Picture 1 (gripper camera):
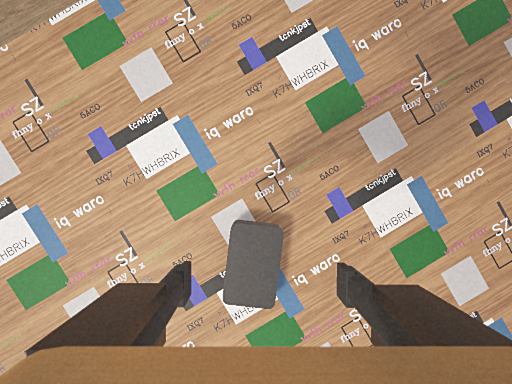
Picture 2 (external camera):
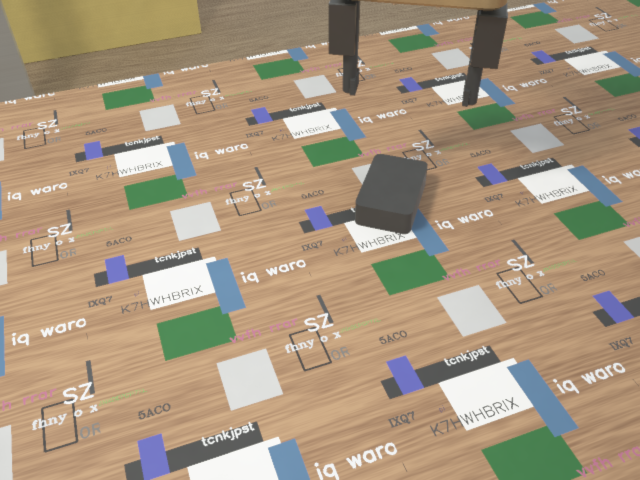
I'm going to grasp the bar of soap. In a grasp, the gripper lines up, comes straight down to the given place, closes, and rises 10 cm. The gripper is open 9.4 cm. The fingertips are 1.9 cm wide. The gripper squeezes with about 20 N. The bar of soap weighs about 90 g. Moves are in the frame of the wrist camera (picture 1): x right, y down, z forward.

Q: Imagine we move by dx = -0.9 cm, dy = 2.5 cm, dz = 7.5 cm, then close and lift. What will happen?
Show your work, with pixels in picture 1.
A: Open fingertips: [204, 274] and [300, 275]
Their height above the table: 3.4 cm
Way in: clear.
Between the pads: nothing. They close 0.9 cm short of it.
Answer: The fingers miss it, and close on air.
